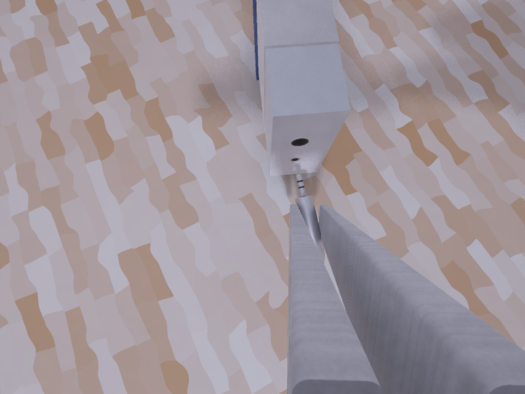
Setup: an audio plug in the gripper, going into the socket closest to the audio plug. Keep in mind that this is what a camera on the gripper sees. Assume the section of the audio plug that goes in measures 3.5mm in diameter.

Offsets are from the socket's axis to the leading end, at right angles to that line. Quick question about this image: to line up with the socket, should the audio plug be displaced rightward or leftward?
It should be displaced leftward.
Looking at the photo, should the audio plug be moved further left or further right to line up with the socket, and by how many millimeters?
Further left, 0.9 mm
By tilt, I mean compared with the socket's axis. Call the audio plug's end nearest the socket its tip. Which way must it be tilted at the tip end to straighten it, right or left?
right
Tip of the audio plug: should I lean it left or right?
Right.
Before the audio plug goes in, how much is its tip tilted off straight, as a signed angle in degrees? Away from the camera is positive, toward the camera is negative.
-11°
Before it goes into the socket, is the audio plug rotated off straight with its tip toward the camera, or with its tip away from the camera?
It's rotated with its tip toward the camera.
